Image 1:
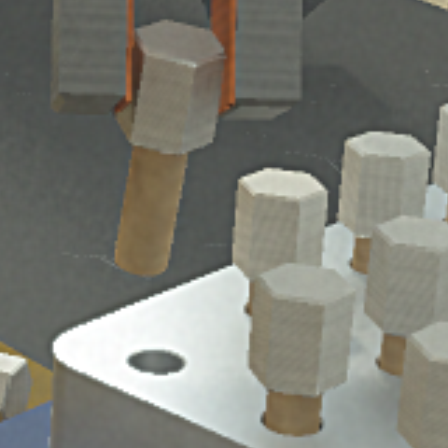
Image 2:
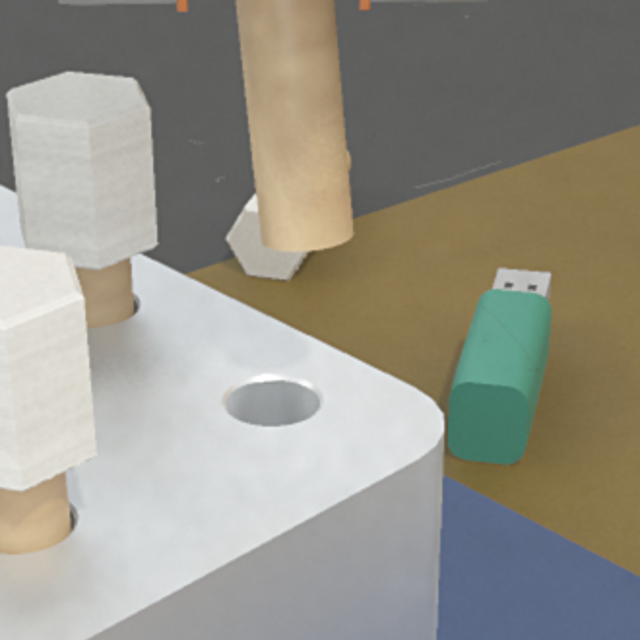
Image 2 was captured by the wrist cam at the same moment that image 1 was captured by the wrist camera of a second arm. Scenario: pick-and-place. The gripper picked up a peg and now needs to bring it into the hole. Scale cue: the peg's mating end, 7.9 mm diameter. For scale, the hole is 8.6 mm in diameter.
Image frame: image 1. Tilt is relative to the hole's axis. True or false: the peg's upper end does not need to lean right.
true

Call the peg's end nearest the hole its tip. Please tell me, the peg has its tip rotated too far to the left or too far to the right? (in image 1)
Too far to the left.

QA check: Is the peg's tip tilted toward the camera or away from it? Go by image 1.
The tip is tilted 8° away from the camera.

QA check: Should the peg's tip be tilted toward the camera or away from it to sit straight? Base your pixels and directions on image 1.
The tip should be tilted 8° toward the camera.

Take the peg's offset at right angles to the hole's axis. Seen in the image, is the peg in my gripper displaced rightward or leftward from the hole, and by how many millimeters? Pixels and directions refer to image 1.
Leftward, 3.2 mm

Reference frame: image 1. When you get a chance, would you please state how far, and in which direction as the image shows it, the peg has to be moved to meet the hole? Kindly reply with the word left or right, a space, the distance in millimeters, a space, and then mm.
right 3.2 mm

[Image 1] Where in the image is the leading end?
[140, 261]

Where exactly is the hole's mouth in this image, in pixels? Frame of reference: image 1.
[156, 361]

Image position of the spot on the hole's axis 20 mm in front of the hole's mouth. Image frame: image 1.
[164, 238]

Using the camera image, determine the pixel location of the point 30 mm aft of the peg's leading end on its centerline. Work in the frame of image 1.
[172, 80]

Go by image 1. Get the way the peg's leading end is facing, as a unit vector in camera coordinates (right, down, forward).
[-0.16, 0.86, 0.48]

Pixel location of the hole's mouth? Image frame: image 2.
[272, 400]

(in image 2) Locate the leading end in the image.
[307, 237]

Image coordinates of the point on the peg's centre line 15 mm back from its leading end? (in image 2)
[290, 61]

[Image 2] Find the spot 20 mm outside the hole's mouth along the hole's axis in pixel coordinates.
[268, 195]

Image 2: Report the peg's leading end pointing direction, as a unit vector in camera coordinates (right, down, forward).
[0.09, 0.91, 0.41]

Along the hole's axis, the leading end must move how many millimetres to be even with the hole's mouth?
16.2 mm

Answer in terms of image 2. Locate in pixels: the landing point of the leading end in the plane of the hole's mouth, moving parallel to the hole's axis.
[308, 400]

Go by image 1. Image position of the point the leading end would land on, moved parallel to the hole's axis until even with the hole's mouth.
[134, 360]

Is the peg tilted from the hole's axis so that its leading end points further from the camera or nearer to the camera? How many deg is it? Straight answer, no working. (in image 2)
Nearer, 8 deg

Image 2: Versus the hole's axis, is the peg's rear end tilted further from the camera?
Yes
